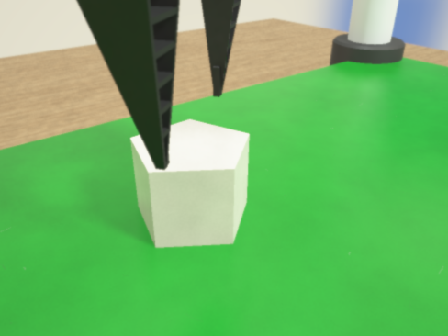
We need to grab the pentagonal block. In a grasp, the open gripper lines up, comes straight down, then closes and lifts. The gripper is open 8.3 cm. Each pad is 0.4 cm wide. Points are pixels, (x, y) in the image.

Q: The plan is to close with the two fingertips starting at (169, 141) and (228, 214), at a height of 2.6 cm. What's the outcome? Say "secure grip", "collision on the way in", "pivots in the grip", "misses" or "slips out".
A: secure grip
